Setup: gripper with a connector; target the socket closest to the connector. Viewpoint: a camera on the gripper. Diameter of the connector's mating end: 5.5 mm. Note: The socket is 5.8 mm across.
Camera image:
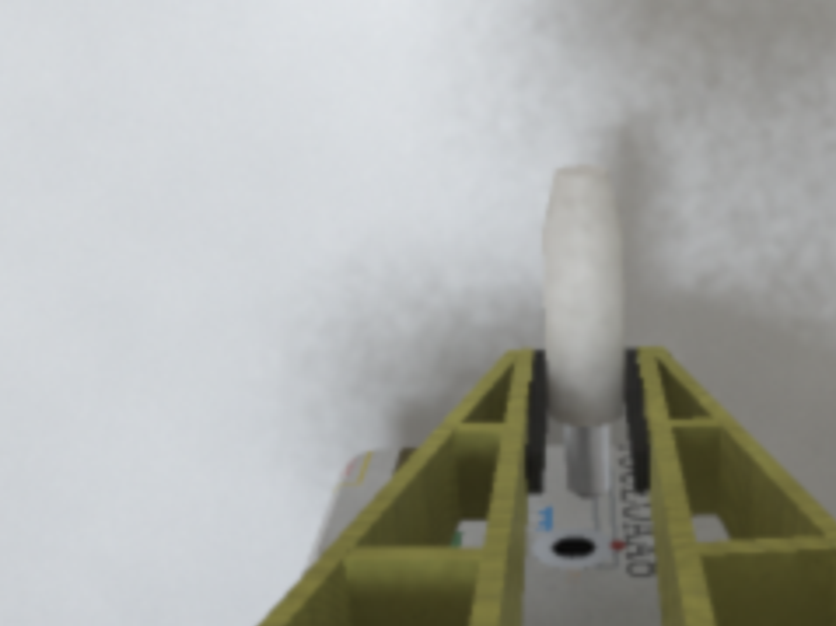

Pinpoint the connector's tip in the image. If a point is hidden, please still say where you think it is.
[588, 491]
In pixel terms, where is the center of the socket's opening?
[573, 547]
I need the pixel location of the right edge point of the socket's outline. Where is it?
[596, 547]
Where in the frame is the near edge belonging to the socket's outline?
[573, 559]
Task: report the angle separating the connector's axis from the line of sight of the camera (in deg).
62°
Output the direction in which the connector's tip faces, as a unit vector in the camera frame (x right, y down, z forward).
[0.02, 0.96, 0.26]
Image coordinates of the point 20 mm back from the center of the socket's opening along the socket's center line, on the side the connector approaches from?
[569, 407]
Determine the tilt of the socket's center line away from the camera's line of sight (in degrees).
60°
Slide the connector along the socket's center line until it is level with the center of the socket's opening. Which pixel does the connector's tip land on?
[590, 554]
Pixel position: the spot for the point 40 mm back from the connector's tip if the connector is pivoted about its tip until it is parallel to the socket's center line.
[581, 179]
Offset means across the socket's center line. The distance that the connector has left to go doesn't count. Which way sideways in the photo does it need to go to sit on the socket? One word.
left
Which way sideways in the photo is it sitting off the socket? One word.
right
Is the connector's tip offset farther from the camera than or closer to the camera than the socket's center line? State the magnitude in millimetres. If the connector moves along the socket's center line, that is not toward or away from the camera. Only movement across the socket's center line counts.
Closer, 1.8 mm
